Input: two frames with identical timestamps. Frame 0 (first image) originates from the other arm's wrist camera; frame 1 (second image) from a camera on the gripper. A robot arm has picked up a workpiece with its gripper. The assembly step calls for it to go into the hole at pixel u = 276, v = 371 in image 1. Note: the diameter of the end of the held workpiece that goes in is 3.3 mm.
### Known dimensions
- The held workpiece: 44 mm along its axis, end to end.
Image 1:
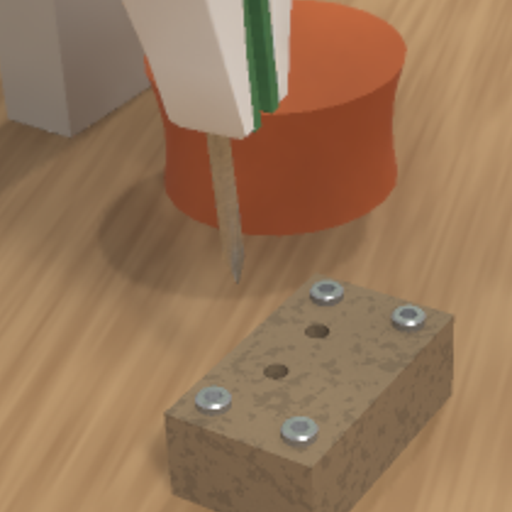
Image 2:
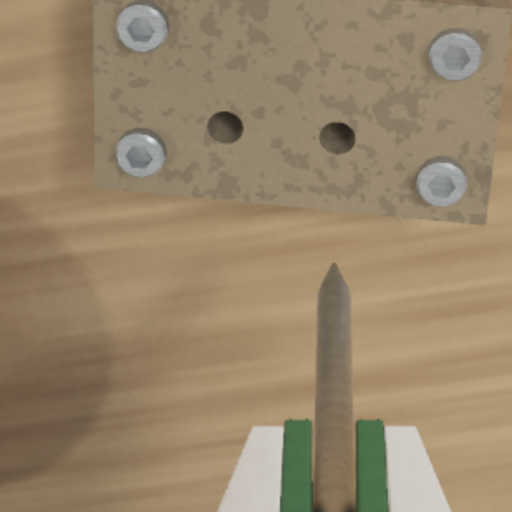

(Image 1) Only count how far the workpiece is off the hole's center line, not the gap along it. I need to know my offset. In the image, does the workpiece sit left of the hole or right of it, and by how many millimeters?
Left of it, 5 mm
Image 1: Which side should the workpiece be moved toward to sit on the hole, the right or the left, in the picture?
right
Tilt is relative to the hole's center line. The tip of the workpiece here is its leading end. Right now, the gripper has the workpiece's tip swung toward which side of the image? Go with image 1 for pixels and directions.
Right
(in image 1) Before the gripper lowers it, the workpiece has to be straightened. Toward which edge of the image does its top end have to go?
Right
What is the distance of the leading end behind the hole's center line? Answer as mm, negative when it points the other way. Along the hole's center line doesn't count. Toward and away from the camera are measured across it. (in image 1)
2
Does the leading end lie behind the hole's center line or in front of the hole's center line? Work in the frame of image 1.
behind
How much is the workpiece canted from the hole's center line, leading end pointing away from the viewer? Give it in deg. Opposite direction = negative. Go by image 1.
3
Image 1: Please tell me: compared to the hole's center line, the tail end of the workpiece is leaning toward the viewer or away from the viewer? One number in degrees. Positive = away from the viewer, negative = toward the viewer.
-3
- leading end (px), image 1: (237, 283)
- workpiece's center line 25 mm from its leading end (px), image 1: (218, 142)
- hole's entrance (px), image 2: (337, 138)
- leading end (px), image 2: (334, 264)
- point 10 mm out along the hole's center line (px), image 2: (330, 186)
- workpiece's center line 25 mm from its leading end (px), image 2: (334, 453)
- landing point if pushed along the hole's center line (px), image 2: (344, 182)
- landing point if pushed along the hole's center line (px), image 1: (242, 365)
